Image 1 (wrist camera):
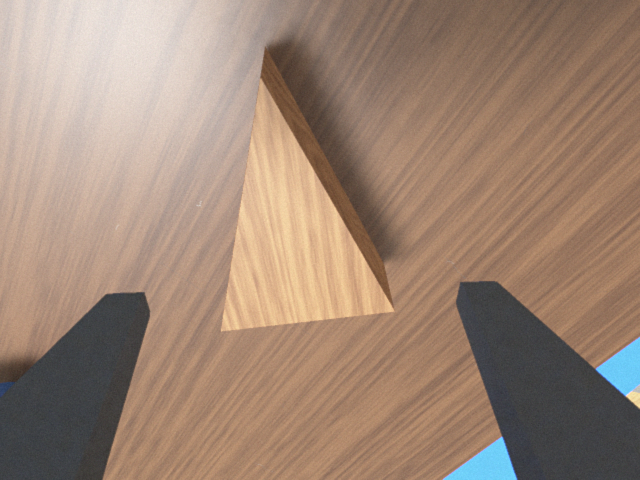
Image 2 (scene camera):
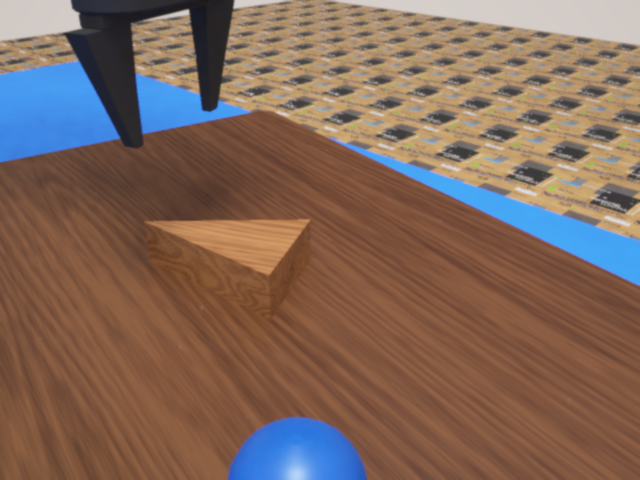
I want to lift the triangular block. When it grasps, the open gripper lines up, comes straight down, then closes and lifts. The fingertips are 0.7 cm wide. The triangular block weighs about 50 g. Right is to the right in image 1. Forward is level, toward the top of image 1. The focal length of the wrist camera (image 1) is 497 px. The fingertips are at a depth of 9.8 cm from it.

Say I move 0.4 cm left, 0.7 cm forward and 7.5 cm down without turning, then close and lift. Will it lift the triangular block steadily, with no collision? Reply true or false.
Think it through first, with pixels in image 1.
Open fingertips: [186, 112] and [385, 108]
Their height above the table: 1.0 cm
Way in: clear.
The fingers overlap it by 1.7 cm from their tips.
Width at the pads: 1.3 cm
Once gripped, the pads press on it about 20° from head-on.
Weight: about 50 g
Center of mass: [294, 234], 4.5 cm horizontally from the middle of where it's gripped
The pads can hold that.
Answer: true

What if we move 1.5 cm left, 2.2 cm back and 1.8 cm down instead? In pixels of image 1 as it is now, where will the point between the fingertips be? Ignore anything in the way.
[246, 313]

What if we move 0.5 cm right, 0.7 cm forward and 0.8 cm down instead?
[328, 241]

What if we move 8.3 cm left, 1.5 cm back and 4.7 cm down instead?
[8, 230]

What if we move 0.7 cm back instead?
[305, 322]

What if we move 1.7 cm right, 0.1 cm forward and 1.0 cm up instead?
[396, 327]
